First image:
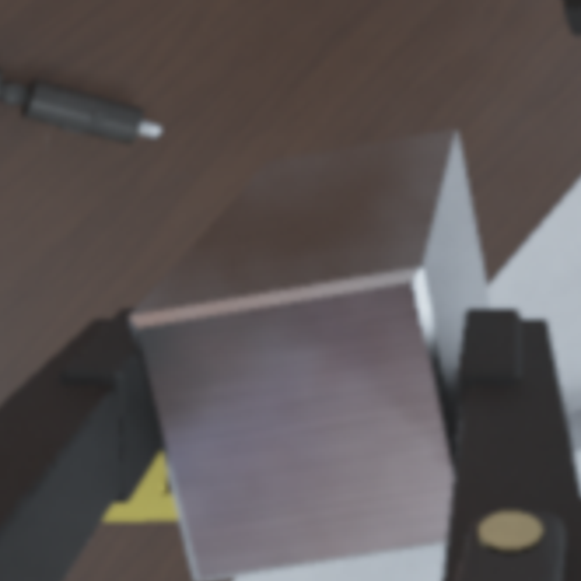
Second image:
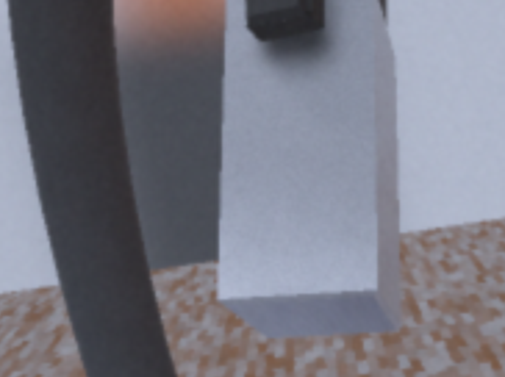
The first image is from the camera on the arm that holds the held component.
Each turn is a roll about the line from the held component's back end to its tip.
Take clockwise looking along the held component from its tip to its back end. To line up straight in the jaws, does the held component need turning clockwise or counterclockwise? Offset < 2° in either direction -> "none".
counterclockwise
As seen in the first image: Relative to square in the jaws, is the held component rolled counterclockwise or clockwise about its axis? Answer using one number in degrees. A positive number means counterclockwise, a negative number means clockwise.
10
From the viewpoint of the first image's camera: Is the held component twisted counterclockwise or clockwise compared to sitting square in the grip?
counterclockwise
